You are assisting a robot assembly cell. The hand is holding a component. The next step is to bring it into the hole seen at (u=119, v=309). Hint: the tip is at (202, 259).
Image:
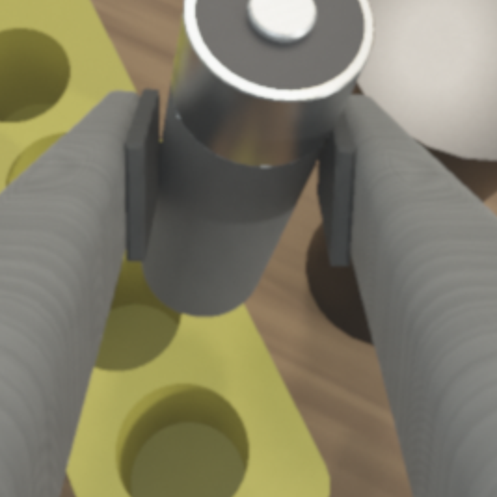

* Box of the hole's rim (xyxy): [56, 250, 182, 371]

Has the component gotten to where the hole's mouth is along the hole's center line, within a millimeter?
No
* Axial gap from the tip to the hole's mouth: 21.3 mm
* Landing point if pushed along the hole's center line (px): (204, 304)

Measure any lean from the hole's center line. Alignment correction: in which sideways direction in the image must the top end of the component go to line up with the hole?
Left

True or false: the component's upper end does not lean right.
false
